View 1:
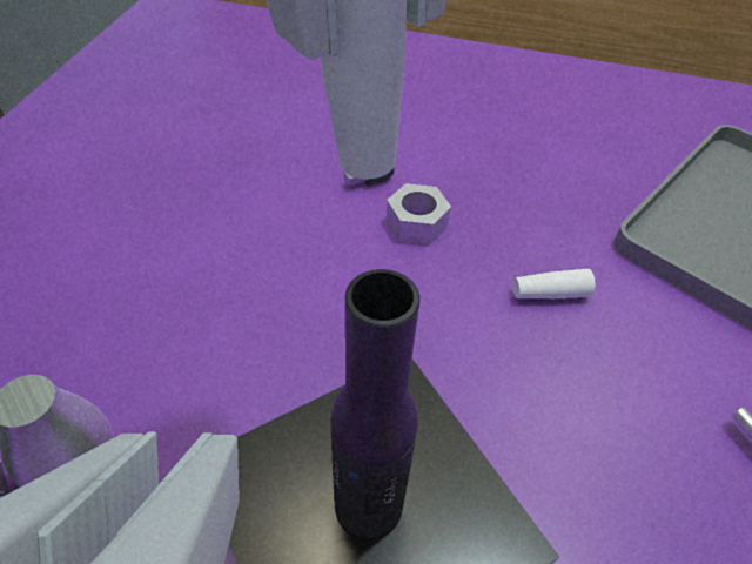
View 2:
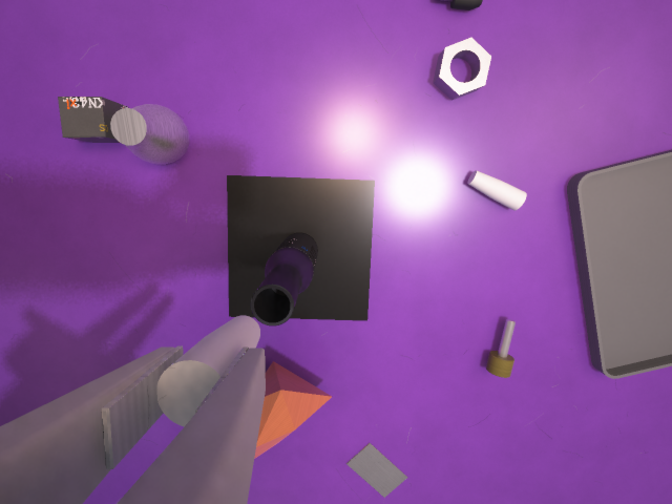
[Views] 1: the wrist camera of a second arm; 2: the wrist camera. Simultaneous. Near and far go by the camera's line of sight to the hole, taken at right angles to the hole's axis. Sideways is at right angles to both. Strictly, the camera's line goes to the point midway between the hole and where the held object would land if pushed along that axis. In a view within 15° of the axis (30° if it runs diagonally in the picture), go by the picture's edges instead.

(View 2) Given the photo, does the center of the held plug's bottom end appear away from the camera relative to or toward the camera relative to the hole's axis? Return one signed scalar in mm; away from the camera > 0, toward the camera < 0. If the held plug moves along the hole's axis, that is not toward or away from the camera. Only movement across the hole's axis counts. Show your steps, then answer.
View 2: tip at (243, 332), hole at (272, 305)
View 1: tip at (367, 161), hole at (382, 295)
Let g be the gap along the axis, d the offset away from view 2's camera, and s the offset to the right in view 2
s ≈ -4.4 mm
In view 2 it looks 11.2 mm out along the axis: 0.34 g + 0.94 d + 0.04 s = 11.2
In view 1 it looks 26.0 mm out along the axis: 0.64 g - 0.76 d + 0.09 s = 26.0
Solving: g = 38.9 mm, d = -2.0 mm
So: -2.0
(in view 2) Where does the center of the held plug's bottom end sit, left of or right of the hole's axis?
left
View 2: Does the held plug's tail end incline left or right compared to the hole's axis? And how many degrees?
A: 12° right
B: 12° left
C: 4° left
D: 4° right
C
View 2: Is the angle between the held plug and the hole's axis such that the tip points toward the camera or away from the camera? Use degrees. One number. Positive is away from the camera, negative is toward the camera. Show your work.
Tip at (243, 332)
30 mm back along its center line: (209, 373)
If it were straight, that would be at (214, 380)
The difference has a component of 3.1 px toward the camera
At about 3.87 px/mm, that's 3.1 / 3.87 = 0.8 mm
Its tail end leans asin(0.8 / 30) = 2° that way, so its tip points away from the camera
So: 2
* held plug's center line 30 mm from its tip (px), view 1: (360, 7)
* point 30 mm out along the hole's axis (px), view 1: (388, 202)
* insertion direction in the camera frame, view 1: [-0.03, 0.65, 0.76]
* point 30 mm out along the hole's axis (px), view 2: (258, 333)
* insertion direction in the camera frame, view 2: [-0.01, -0.17, 0.98]
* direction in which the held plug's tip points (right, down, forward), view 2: [0.03, -0.12, 0.99]
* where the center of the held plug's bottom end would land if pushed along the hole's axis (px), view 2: (265, 296)
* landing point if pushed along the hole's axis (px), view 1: (363, 289)
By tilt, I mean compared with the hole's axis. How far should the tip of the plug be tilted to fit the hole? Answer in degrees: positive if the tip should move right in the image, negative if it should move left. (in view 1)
-4°
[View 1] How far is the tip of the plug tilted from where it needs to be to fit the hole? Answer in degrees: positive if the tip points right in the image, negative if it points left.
+4°
